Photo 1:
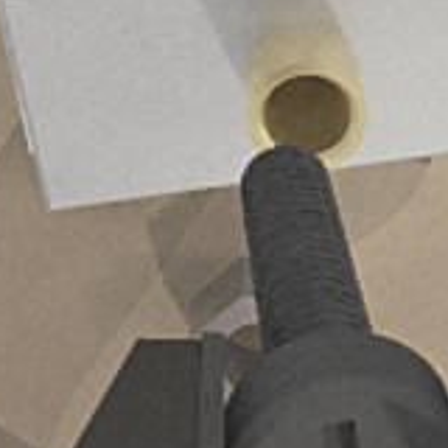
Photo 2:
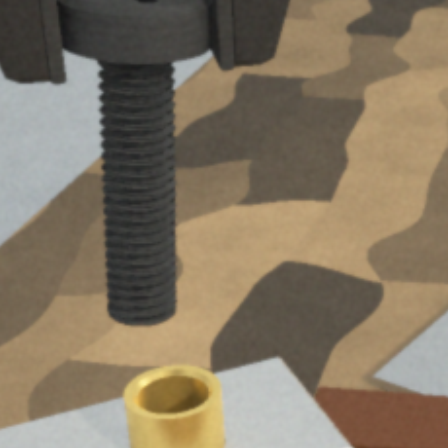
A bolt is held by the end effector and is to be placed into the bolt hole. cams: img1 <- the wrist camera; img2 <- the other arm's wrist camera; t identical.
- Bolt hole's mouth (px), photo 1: [307, 118]
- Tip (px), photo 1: [284, 183]
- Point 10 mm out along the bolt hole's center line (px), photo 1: [310, 154]
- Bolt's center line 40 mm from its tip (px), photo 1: [327, 386]
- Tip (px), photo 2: [142, 311]
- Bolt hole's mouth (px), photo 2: [172, 391]
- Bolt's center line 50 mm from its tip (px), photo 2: [135, 21]
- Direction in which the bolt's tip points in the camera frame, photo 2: [-0.08, 0.89, 0.44]
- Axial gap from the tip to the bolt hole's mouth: 17.3 mm
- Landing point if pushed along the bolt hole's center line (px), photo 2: [151, 395]
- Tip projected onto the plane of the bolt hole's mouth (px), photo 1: [280, 119]
